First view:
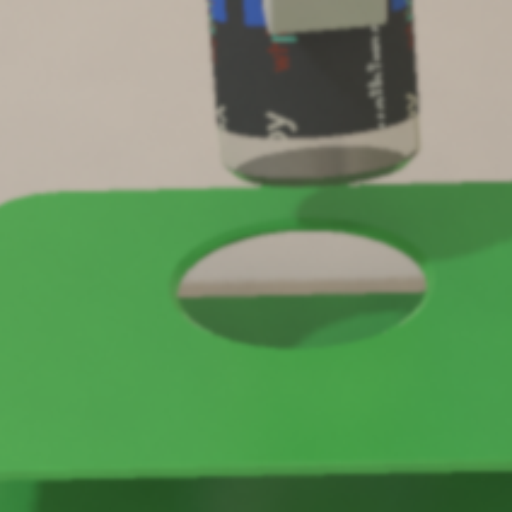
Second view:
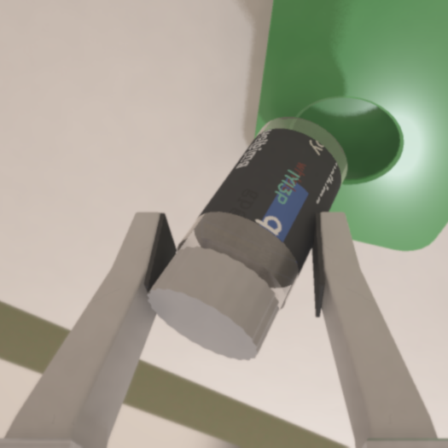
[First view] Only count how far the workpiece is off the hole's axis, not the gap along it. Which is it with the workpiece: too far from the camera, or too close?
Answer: Too far from the camera, 13 mm.
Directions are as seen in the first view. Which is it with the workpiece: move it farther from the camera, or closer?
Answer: Move it closer to the camera, 13 mm.
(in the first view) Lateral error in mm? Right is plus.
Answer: 4 mm
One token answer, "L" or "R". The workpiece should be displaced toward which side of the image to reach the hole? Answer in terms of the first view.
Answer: L
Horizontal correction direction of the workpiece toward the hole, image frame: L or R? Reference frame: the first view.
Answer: L
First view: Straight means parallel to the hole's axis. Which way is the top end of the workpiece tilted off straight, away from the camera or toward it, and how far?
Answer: Away from the camera, 14 degrees
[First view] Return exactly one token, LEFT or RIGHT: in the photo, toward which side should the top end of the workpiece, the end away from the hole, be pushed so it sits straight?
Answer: RIGHT
